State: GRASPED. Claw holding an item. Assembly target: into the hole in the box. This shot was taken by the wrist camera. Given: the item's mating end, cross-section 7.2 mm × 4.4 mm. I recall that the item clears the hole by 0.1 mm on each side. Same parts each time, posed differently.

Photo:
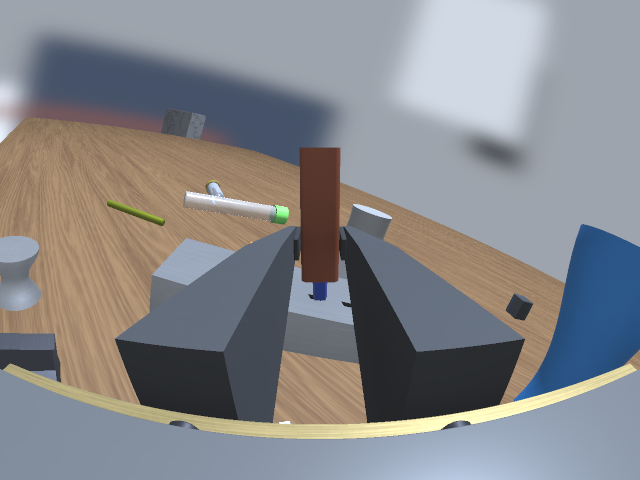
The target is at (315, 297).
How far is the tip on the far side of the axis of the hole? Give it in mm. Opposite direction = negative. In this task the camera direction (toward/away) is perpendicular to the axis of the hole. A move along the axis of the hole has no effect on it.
-1.7
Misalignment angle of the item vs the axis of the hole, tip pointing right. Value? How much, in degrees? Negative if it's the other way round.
17
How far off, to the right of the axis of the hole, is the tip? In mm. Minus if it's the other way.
2.4
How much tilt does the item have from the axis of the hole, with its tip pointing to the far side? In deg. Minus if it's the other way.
3

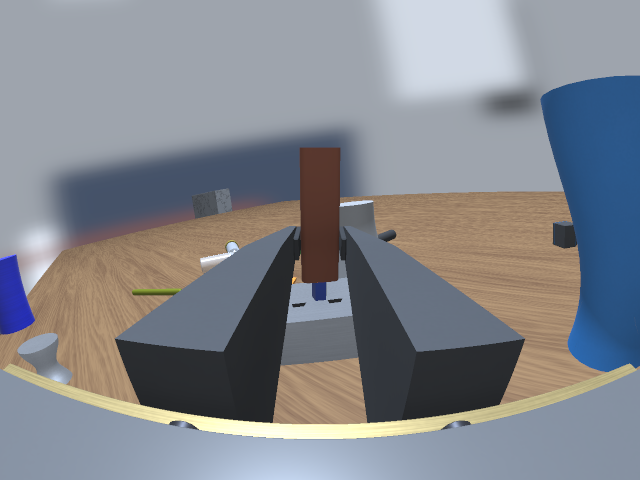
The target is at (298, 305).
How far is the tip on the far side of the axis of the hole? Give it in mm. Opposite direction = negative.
1.9
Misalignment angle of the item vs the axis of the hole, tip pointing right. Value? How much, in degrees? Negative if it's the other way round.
-7
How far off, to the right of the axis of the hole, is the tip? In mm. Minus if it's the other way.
10.9
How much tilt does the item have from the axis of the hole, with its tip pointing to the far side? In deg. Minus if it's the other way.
7

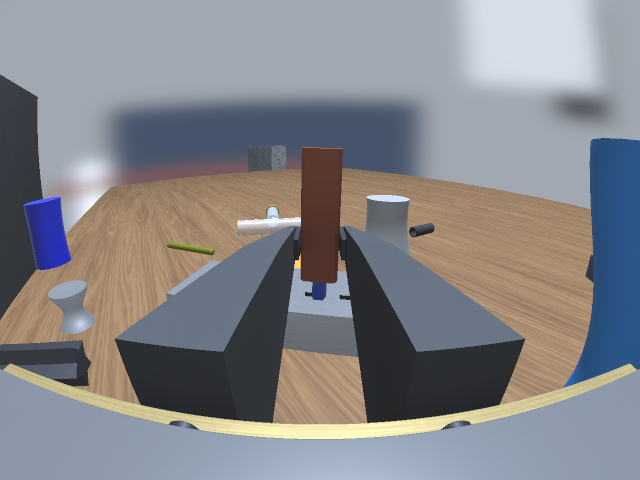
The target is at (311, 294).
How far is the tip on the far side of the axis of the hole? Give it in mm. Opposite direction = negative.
-4.5
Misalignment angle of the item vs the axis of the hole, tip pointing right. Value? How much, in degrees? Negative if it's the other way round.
-1
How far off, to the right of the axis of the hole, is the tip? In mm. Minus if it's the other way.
3.8
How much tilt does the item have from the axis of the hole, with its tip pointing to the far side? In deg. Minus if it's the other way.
2

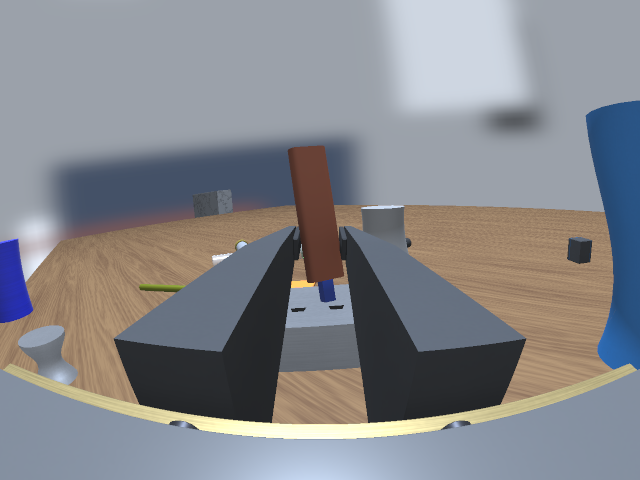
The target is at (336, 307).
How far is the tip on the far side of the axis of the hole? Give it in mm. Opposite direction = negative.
2.3
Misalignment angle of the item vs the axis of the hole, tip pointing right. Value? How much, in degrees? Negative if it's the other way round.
5
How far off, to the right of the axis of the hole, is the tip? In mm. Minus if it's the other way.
-3.2
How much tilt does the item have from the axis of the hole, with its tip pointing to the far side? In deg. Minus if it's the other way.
-8

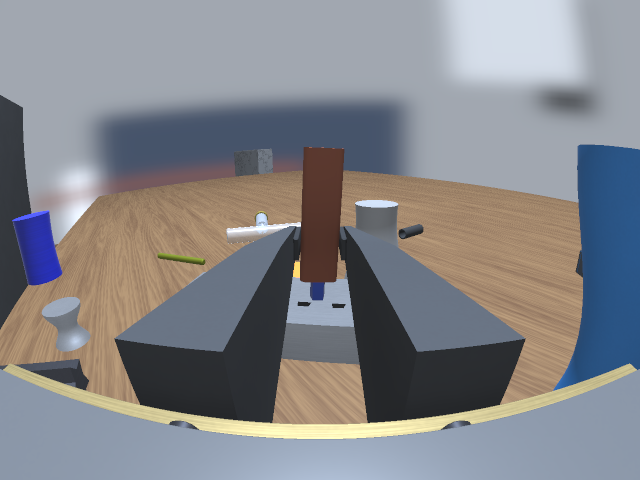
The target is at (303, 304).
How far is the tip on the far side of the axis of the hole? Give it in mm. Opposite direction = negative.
-4.4
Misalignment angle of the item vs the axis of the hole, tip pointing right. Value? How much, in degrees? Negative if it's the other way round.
-4
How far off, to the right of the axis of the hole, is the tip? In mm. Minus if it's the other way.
7.0
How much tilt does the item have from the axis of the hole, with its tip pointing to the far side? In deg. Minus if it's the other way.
1

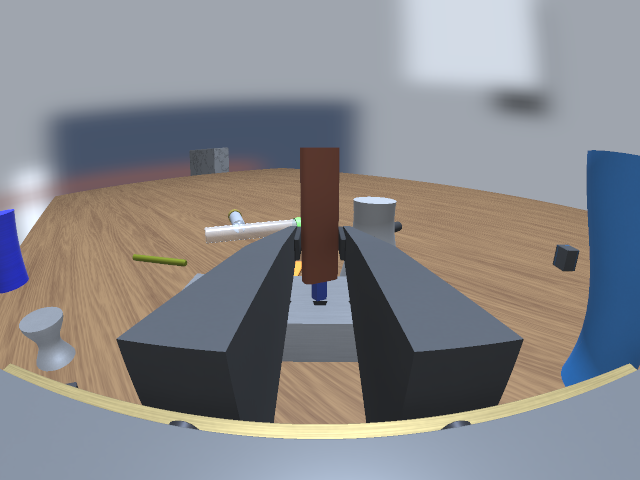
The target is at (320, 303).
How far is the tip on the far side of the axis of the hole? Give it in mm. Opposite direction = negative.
1.3
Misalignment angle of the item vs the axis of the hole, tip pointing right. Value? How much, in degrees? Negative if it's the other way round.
0
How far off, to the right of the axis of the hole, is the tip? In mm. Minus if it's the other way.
-0.1
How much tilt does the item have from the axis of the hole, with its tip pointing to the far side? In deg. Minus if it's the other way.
0

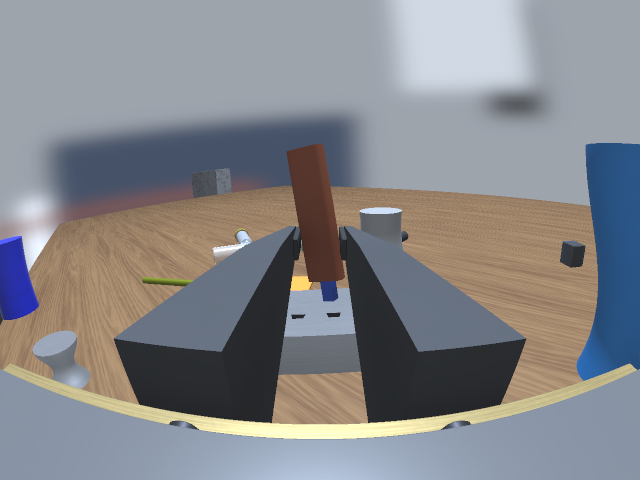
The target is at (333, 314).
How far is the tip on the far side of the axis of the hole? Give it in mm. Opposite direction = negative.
-2.4
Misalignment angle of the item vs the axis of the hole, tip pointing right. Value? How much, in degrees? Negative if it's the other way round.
6
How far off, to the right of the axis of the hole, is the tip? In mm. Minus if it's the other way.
-1.5
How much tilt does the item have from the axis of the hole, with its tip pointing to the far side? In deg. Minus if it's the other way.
-6

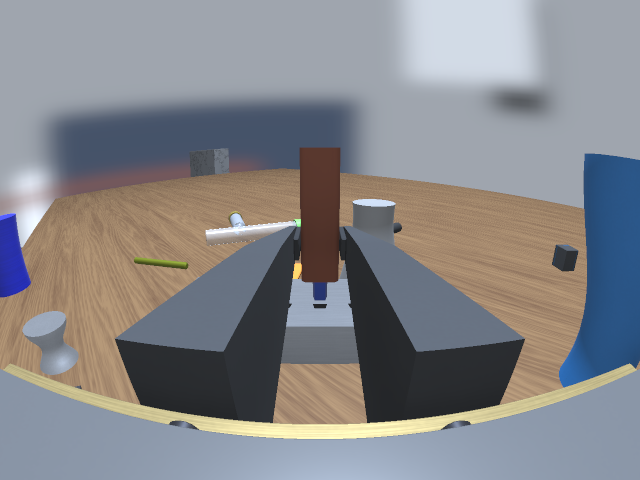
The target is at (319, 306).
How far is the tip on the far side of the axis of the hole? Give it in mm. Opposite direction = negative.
0.0
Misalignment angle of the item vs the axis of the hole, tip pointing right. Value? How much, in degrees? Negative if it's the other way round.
0
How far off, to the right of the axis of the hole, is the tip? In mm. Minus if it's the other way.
0.0
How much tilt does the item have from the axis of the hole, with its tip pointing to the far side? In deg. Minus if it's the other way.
0
